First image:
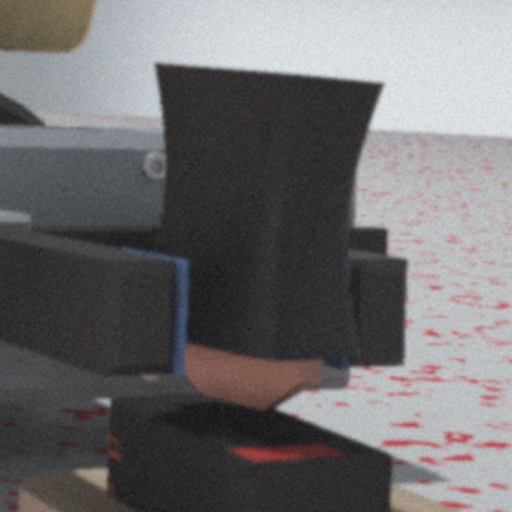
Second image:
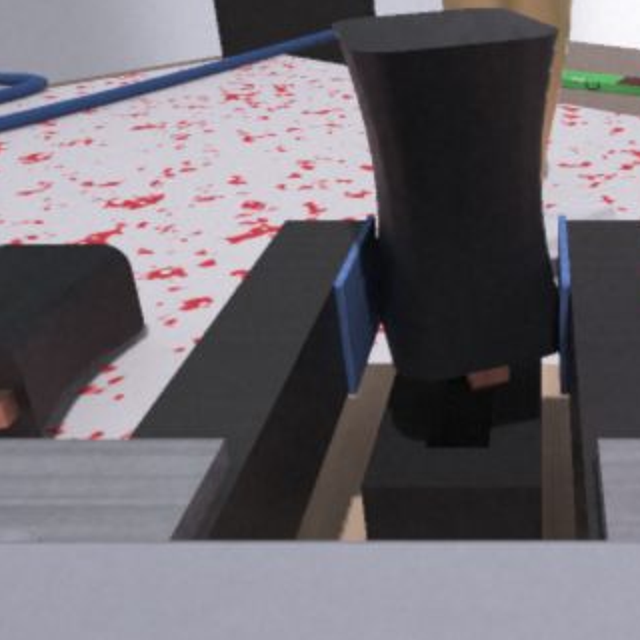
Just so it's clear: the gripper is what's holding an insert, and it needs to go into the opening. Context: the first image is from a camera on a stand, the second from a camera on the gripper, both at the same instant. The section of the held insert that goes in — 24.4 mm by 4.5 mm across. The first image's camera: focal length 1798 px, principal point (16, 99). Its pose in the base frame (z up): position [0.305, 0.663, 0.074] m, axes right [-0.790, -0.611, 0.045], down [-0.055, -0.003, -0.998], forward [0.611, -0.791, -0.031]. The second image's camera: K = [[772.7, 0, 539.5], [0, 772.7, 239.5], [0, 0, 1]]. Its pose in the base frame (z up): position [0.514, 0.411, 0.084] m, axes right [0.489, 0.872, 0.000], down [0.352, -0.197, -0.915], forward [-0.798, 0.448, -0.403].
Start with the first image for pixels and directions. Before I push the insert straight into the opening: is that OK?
Not yet. Swing the insert's back end 2.4° left, pivoting on its bottom. Roll it 18.2° clockwise, as seen from its back end. Then push it straight in.

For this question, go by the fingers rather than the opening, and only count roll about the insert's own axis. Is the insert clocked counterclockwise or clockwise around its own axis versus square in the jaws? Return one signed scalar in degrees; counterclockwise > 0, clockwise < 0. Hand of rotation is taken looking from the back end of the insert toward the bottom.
18.2
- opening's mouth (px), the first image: (243, 423)
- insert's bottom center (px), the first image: (237, 401)
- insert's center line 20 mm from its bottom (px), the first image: (250, 258)
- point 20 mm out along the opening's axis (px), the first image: (250, 279)
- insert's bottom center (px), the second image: (471, 367)
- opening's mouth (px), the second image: (466, 383)
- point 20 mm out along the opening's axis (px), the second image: (460, 253)
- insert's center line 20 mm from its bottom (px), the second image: (458, 234)
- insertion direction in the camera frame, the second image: [0.00, 0.92, 0.40]
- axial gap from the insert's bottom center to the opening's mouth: 2.9 mm
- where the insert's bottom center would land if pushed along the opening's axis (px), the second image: (472, 385)
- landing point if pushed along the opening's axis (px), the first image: (236, 422)

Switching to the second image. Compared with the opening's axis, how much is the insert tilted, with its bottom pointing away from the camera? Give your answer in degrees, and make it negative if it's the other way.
-0.5
